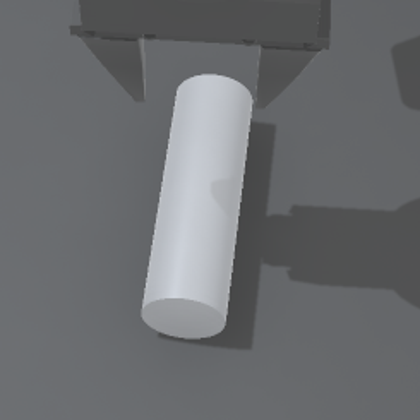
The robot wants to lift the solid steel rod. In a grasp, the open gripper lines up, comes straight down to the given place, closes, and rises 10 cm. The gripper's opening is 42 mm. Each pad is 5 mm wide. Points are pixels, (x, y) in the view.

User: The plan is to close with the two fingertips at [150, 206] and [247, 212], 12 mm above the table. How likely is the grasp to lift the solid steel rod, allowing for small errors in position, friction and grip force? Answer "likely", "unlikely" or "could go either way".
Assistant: likely
